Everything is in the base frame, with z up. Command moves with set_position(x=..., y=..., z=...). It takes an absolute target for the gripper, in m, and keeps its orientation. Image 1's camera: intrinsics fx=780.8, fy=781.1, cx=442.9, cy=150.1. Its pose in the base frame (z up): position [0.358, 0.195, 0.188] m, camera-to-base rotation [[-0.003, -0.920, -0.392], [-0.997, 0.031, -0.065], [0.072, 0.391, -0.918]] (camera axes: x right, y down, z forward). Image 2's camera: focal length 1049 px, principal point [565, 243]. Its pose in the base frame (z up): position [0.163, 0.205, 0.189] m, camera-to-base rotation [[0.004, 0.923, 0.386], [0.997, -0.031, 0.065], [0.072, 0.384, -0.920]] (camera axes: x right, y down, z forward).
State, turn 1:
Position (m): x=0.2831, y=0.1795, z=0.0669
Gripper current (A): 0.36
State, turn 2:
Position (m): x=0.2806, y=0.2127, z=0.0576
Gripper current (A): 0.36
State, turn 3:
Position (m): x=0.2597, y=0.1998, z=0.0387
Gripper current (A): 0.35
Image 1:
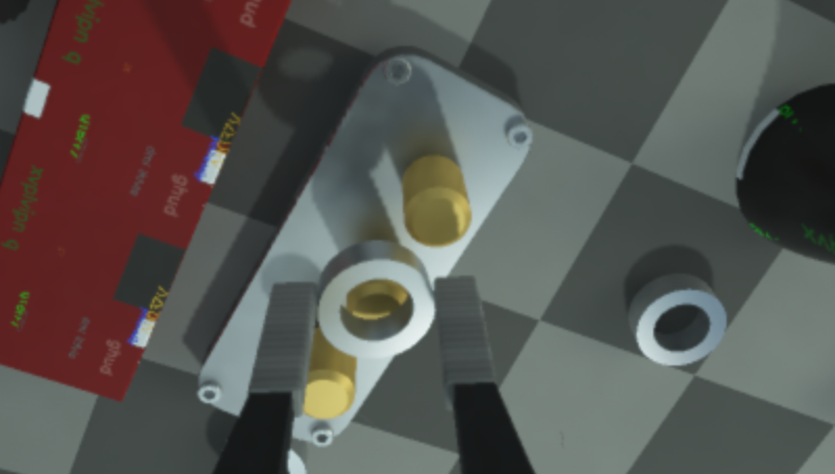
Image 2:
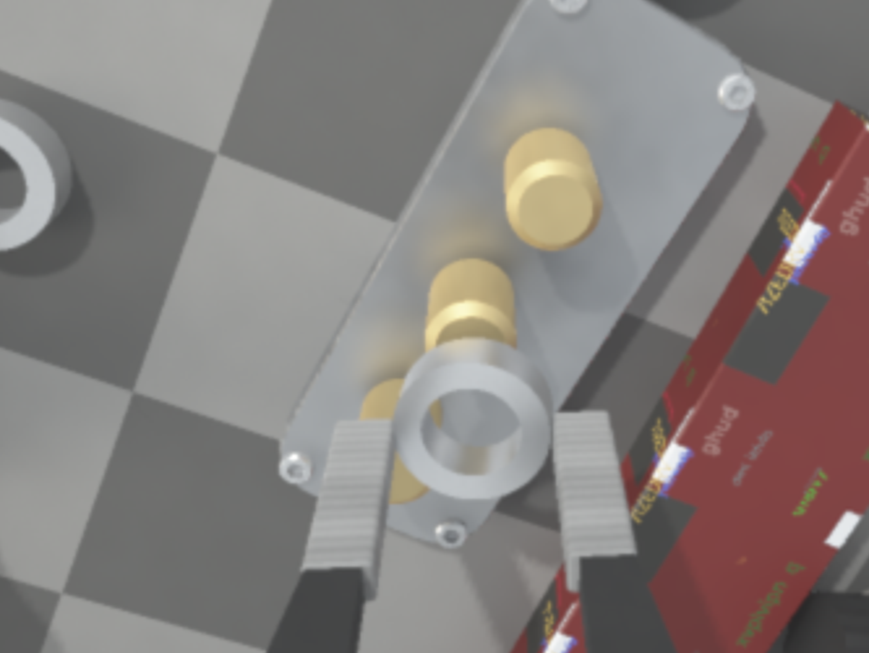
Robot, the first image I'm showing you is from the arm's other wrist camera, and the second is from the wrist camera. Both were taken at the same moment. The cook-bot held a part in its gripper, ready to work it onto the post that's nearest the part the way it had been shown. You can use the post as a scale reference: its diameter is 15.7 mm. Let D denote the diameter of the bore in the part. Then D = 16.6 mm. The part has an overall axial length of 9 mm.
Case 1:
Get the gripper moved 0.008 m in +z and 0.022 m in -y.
set_position(x=0.2597, y=0.1778, z=0.0467)
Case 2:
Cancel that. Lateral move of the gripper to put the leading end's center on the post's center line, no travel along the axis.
set_position(x=0.2503, y=0.1991, z=0.0387)
